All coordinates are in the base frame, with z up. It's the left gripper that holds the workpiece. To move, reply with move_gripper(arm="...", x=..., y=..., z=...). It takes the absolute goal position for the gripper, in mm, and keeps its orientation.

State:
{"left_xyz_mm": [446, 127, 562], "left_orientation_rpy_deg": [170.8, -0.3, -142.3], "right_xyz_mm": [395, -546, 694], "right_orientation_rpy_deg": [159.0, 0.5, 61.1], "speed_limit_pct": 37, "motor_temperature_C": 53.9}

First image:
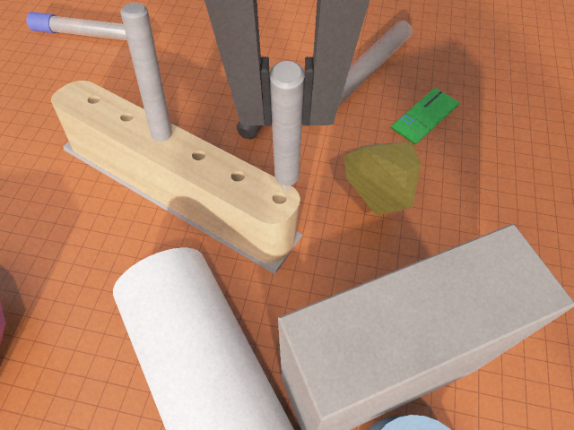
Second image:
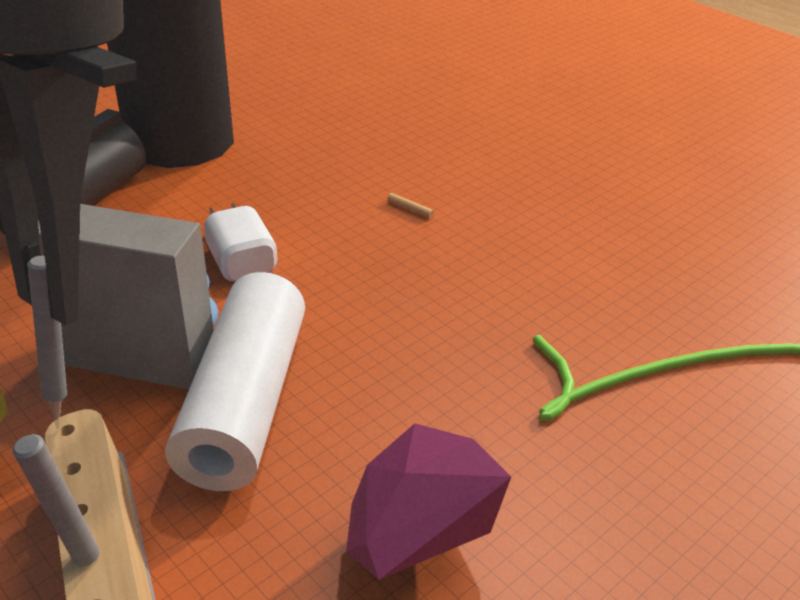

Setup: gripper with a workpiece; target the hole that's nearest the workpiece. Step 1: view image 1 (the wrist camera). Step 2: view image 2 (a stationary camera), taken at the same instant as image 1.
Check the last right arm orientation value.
[159.0, 0.5, 61.1]
